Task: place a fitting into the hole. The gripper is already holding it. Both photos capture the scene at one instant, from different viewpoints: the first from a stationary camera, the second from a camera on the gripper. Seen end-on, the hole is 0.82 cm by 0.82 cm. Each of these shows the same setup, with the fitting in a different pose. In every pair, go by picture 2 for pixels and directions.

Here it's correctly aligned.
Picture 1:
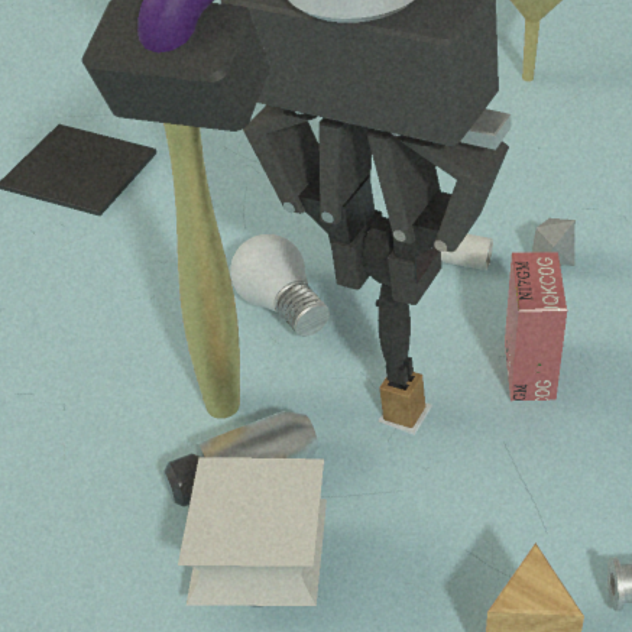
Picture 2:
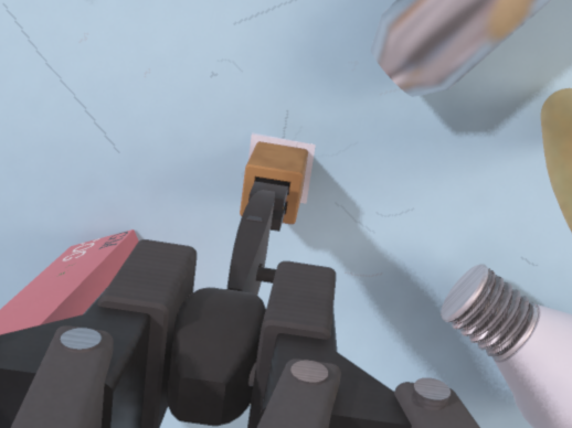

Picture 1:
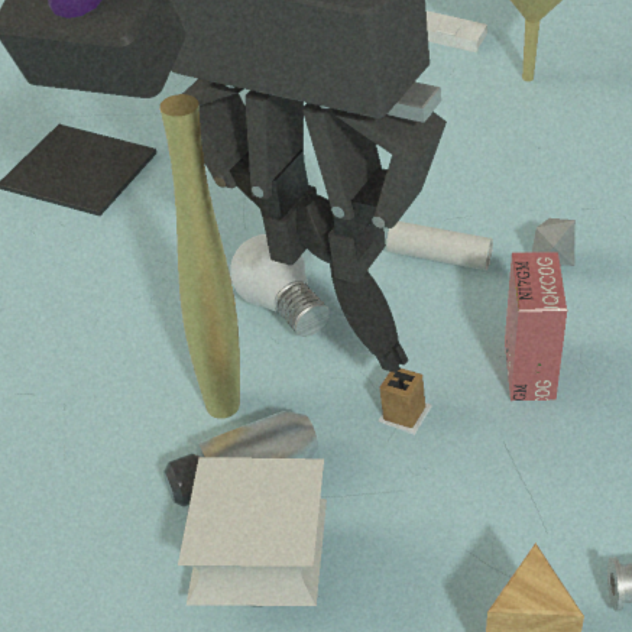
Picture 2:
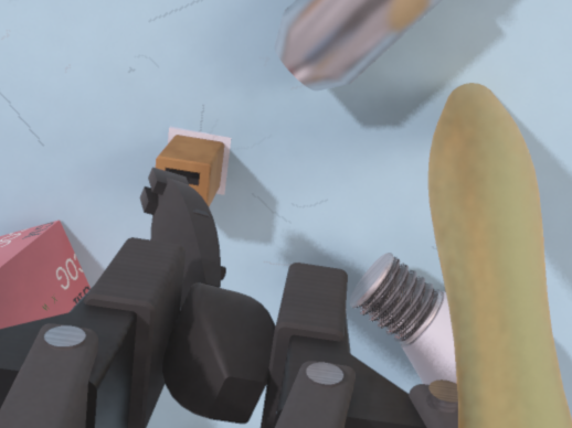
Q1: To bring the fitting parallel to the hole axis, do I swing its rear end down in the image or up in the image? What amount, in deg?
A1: Up, 4 degrees
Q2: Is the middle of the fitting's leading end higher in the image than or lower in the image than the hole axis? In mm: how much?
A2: Higher, 4.8 mm
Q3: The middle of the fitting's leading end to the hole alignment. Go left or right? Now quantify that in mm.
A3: Right, 0.6 mm
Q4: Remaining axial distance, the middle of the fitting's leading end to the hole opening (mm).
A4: 13.4 mm
